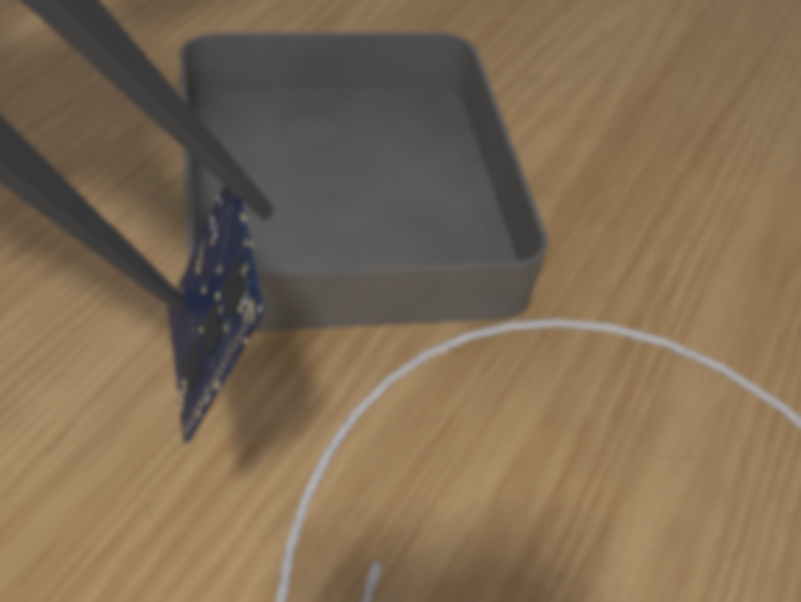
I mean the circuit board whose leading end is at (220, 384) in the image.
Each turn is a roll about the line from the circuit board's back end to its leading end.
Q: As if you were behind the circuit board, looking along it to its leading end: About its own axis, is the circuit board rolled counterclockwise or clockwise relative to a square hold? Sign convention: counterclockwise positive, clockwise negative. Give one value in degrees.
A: -15.1
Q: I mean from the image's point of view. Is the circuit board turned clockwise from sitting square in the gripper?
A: no
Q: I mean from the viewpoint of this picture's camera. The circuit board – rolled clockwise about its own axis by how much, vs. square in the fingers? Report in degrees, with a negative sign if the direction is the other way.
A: -15.1
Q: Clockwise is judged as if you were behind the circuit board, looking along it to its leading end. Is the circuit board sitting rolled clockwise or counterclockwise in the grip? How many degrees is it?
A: clockwise, 15.1°
